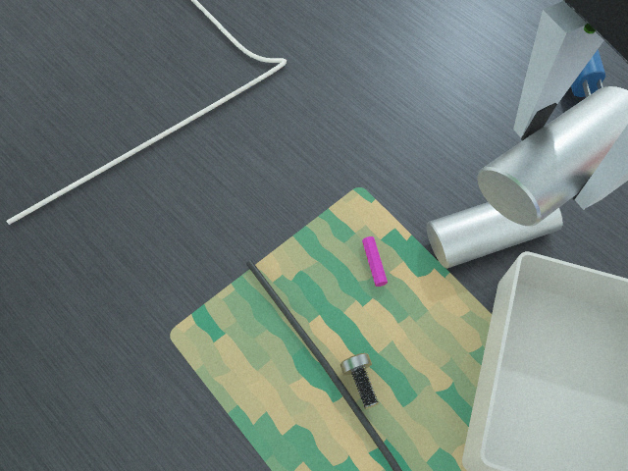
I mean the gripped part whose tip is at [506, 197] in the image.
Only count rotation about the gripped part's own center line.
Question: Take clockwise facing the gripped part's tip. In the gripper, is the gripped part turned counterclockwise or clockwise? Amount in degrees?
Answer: counterclockwise, 11.4°

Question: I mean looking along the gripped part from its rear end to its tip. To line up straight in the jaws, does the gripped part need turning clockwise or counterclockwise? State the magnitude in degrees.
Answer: counterclockwise, 11.4°
